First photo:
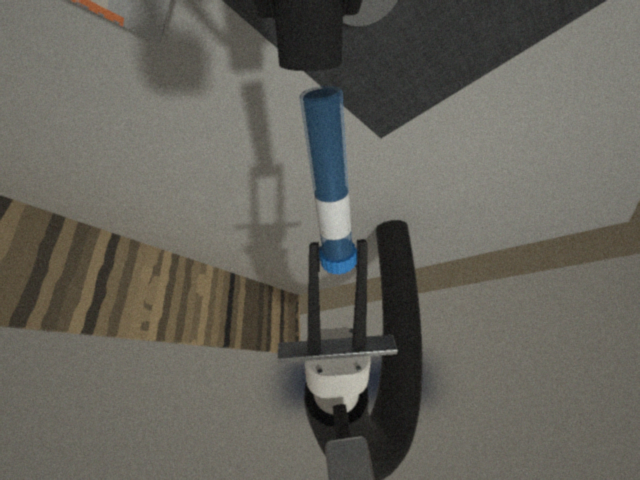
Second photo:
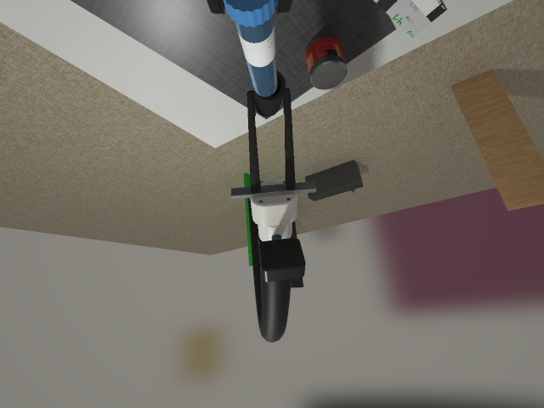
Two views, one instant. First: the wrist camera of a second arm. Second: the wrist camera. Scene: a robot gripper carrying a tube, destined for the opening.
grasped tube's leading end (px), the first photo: [320, 91]
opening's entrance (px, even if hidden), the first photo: [310, 64]
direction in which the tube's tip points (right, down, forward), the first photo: [-0.12, -0.76, -0.64]
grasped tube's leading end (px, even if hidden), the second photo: [265, 85]
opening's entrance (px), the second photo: [269, 84]
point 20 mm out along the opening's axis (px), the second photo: [270, 75]
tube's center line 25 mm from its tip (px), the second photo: [263, 73]
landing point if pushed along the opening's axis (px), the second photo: [265, 89]
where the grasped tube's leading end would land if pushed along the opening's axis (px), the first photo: [320, 66]
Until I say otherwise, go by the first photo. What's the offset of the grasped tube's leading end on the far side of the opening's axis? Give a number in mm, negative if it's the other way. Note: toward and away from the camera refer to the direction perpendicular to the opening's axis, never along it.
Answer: -4.7
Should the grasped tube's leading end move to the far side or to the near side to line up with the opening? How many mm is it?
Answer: 4.7 mm to the far side
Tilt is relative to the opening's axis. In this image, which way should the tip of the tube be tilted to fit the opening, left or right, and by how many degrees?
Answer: Right, 5 degrees
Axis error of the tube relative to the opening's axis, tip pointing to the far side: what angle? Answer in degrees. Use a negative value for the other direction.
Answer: -1
